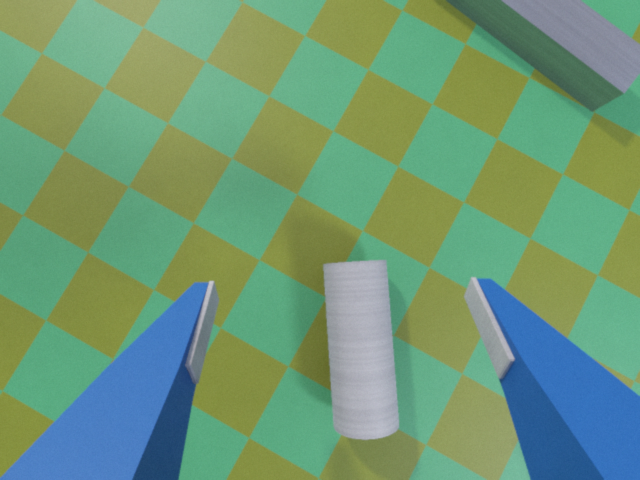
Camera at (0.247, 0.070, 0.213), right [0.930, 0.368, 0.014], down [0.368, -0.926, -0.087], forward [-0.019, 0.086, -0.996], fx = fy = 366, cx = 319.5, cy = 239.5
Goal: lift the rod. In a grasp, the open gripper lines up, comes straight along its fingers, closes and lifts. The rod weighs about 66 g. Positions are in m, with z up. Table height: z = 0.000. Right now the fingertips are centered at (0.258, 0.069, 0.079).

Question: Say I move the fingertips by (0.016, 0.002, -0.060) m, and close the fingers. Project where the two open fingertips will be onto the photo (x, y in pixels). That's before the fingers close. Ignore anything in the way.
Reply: (277, 292) and (450, 289)

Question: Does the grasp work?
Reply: Yes.

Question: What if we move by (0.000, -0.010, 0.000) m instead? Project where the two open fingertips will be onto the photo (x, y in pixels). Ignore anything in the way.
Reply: (206, 315) and (458, 311)

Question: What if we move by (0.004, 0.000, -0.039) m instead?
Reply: (247, 289) and (441, 286)
